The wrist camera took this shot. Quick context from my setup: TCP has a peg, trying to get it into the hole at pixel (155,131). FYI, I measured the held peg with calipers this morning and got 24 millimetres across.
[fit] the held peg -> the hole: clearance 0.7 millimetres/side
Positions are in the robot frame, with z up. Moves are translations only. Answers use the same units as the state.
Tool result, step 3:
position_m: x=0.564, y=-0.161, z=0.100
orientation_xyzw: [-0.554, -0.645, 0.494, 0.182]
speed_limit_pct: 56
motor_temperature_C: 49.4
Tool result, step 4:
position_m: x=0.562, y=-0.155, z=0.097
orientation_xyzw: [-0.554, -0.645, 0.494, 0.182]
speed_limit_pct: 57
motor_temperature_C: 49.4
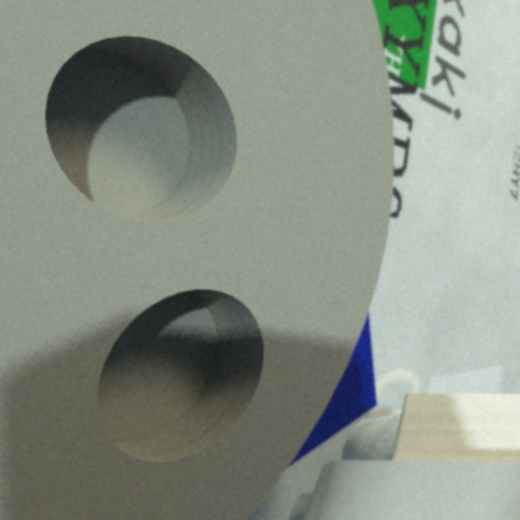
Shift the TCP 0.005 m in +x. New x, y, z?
x=0.567, y=-0.155, z=0.097
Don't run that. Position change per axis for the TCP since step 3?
x=-0.002, y=0.006, z=-0.003
